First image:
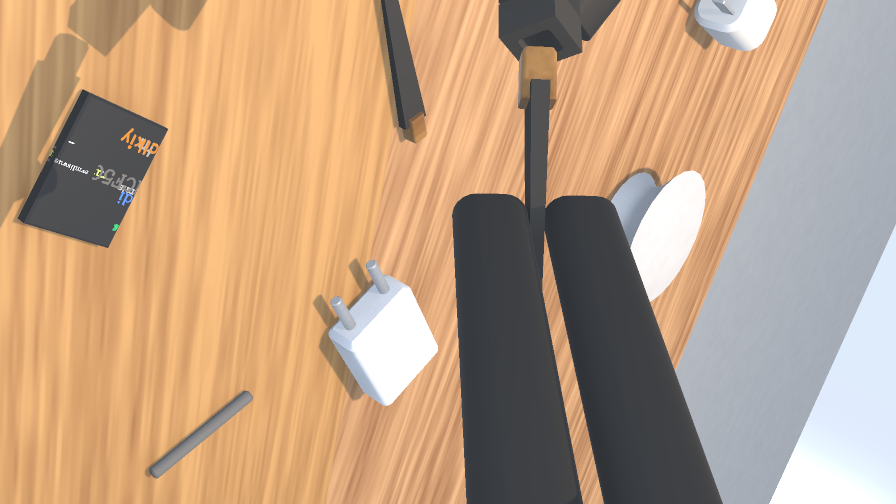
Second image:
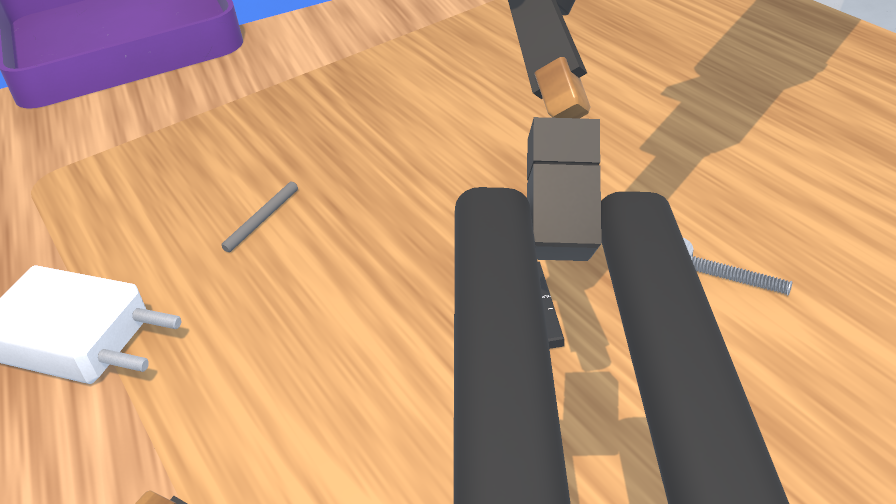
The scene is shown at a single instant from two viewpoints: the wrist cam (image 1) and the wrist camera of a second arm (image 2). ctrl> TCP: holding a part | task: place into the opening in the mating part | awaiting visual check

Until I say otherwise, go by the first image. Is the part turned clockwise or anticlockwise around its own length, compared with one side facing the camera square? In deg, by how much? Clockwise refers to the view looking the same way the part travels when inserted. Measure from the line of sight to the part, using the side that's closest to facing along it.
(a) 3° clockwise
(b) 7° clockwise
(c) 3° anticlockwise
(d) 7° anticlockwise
b
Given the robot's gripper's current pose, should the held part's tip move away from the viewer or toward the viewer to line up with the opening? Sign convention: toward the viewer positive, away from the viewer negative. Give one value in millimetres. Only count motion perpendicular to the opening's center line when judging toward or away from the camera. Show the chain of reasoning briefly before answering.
The first image: tip at [537, 52], opening at [540, 45]
The second image: tip at [571, 115], opening at [562, 129]
Let g be the gap along the axis, d the offset away from the first image's camera, and s the offset to the right in the first image
s ≈ -0.6 mm
In the first image it looks 1.3 mm out along the axis: 0.76 g + 0.65 d = 1.3
In the second image it looks 1.6 mm across the axis (right is positive): -0.95 d - 0.31 s = 1.6
Solving: g = 3.0 mm, d = -1.5 mm
So: -1.5
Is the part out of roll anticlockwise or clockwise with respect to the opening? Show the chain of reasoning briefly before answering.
Across its tip, its midline runs from [523, 51] to [552, 52]
Matched to the opening, that would run from [524, 54] to [551, 49]
So it's rolled about 35° clockwise
So: clockwise
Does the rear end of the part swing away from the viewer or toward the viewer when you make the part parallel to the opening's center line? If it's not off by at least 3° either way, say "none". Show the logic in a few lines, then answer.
If it were straight, the part would be seen about 50° from end-on
It's seen about 68° from end-on
Its rear end leans 68 - 50 = 18° away from the viewer, so its tip points toward the viewer
So: toward
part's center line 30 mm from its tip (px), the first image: [535, 206]
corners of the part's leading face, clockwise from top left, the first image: [525, 45], [554, 47], [550, 58], [521, 56]
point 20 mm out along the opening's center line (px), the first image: [543, 130]
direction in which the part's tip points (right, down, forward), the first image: [0.03, -0.98, 0.17]
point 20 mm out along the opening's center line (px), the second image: [562, 32]
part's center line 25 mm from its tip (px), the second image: [534, 10]
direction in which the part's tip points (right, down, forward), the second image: [0.24, 0.89, -0.40]
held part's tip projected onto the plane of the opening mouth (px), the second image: [571, 129]
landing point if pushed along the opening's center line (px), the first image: [537, 40]
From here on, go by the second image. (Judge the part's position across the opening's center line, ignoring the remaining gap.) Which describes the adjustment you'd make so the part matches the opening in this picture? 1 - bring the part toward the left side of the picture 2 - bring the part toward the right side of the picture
1
